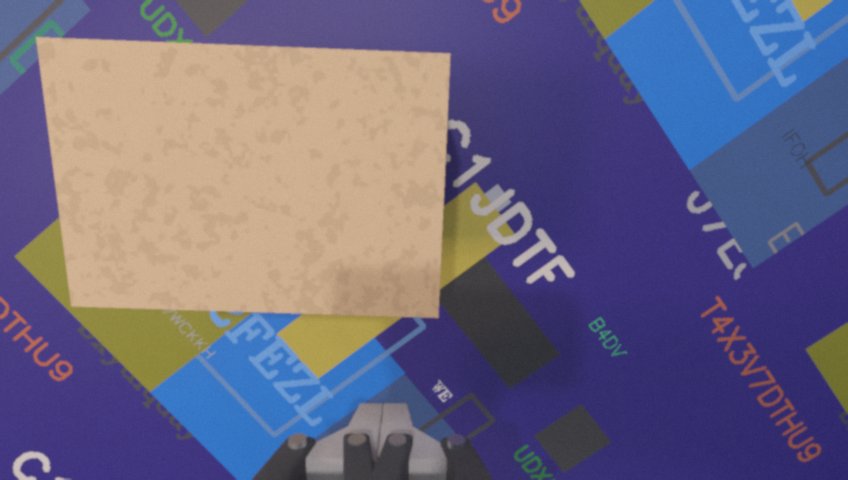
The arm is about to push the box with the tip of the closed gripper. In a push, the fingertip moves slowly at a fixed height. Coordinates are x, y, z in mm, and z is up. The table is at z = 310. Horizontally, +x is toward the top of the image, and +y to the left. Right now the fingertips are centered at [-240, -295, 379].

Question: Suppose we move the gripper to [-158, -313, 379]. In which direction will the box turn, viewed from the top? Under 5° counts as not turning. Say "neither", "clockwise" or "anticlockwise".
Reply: anticlockwise

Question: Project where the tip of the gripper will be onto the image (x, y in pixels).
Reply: [445, 164]

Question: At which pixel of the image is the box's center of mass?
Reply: [295, 169]

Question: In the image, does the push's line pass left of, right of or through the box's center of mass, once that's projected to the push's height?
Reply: Right of it

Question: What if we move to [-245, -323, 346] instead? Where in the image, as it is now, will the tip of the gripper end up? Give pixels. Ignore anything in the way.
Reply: [467, 395]
